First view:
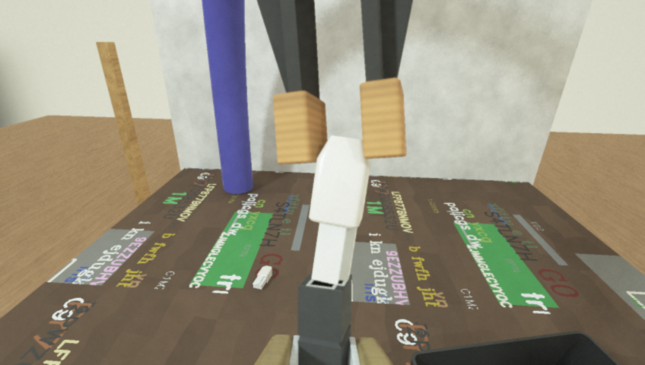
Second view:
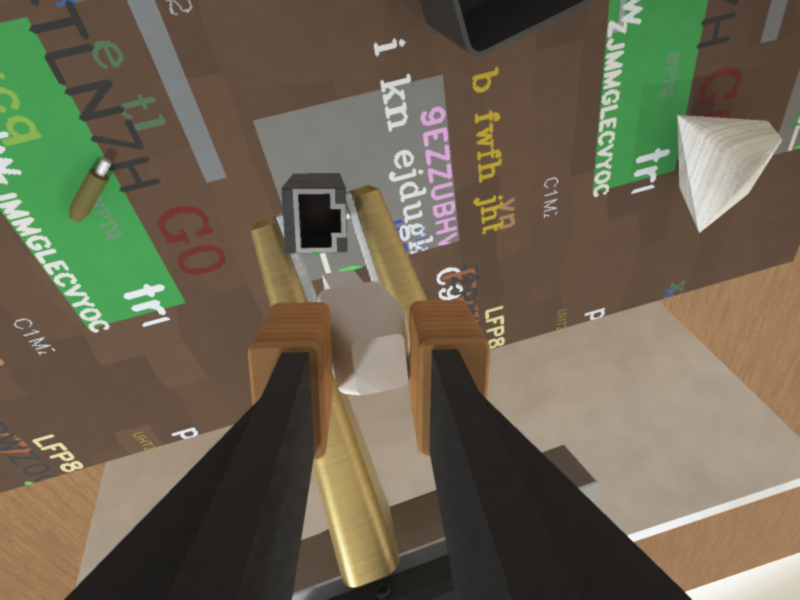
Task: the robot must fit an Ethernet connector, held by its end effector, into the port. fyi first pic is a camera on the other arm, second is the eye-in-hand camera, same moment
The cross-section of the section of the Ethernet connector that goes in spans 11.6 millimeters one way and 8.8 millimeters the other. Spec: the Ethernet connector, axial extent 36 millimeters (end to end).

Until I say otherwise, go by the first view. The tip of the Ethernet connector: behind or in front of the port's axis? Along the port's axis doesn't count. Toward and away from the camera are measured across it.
In front

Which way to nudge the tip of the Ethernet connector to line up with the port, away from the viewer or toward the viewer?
Away

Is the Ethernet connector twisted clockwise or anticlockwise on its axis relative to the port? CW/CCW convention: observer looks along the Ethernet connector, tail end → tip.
Anticlockwise

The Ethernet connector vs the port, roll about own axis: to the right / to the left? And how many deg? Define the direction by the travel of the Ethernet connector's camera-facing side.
6° right

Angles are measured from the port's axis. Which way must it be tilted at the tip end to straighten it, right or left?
right

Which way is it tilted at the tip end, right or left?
left

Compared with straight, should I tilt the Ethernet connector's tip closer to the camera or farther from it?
Closer to the camera.

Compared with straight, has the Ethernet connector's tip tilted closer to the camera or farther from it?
Farther from the camera.

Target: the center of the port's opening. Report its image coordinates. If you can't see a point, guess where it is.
[326, 279]

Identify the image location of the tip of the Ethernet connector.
[328, 274]

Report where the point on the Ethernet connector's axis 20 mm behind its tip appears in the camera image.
[339, 201]

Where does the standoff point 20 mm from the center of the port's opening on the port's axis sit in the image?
[327, 217]

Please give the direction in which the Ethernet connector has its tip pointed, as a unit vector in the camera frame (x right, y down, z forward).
[-0.14, 0.98, 0.11]

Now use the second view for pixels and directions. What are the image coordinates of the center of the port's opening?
[315, 221]

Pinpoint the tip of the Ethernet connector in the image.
[340, 297]

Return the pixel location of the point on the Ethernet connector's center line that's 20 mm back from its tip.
[359, 328]

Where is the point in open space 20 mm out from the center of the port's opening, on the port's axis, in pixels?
[313, 238]

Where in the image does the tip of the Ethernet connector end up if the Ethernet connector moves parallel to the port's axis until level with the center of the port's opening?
[339, 287]

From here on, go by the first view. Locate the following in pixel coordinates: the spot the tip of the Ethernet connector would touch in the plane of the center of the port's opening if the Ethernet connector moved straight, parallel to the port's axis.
[328, 301]
